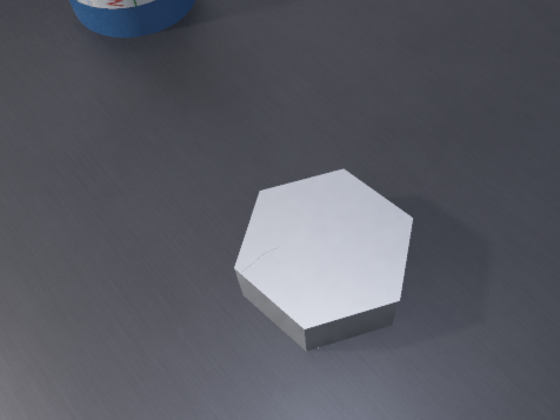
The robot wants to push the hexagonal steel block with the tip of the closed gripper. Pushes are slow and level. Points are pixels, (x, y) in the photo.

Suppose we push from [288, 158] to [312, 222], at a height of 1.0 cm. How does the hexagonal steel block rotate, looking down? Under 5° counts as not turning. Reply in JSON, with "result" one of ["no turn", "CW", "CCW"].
{"result": "no turn"}
